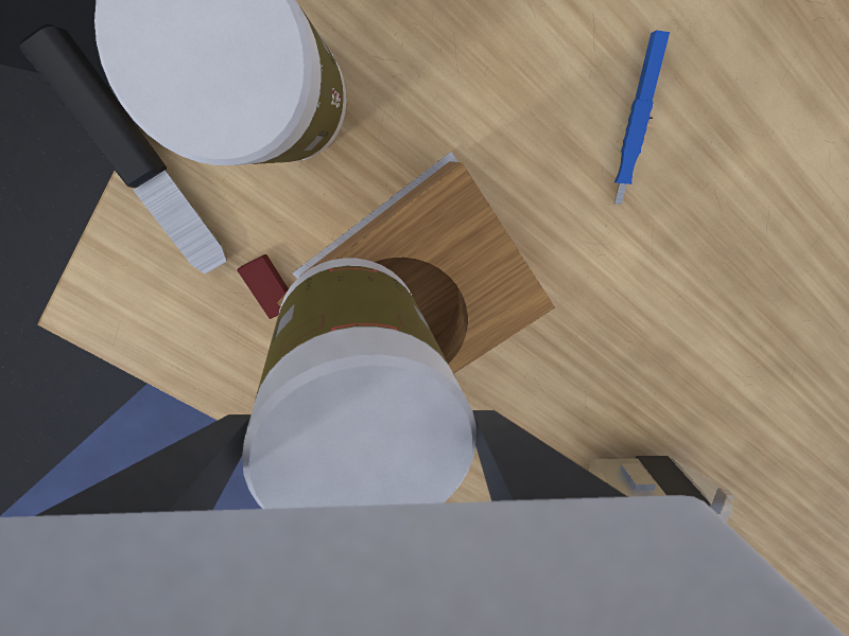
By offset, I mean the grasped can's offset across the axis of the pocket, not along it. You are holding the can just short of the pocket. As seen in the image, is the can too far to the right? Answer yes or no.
No

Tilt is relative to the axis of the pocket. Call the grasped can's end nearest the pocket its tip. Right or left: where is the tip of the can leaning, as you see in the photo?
left

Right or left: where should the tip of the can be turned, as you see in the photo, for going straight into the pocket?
right

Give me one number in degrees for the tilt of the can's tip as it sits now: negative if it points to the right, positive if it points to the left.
+9°
